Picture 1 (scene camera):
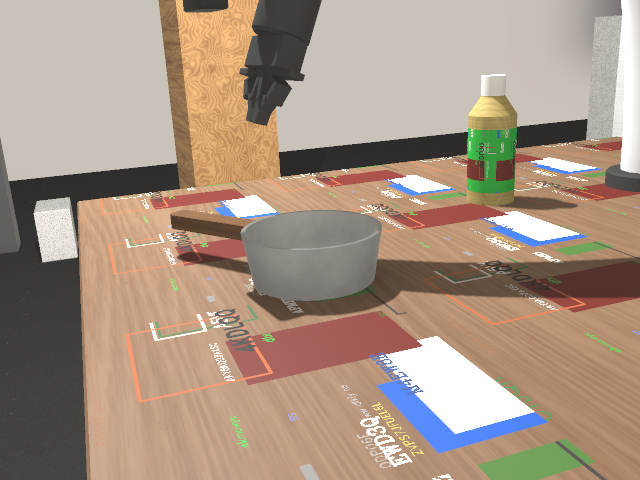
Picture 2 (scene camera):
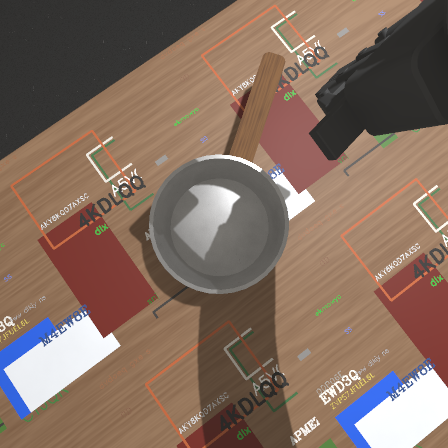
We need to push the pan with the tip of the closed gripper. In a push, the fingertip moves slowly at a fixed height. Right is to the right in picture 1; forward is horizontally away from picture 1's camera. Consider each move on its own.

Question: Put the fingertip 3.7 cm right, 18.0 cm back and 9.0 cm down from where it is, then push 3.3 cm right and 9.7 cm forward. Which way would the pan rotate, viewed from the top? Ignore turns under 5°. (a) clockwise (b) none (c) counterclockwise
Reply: c

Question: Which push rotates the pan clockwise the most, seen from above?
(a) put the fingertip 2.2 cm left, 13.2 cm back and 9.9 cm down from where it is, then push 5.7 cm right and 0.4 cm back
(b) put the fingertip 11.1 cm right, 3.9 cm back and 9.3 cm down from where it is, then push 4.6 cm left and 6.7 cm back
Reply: (b)

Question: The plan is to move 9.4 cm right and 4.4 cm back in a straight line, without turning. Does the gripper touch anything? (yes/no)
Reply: no

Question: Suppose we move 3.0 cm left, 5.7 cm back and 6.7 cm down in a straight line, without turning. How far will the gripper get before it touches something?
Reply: All the way

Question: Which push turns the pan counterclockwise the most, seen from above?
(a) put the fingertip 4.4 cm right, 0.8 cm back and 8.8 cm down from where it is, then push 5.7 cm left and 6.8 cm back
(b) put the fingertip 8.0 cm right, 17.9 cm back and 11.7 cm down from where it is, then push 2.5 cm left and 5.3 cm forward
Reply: (a)

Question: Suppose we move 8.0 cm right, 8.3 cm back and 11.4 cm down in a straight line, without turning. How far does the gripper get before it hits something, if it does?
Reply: About 15.0 cm

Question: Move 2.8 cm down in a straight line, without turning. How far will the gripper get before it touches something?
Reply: All the way
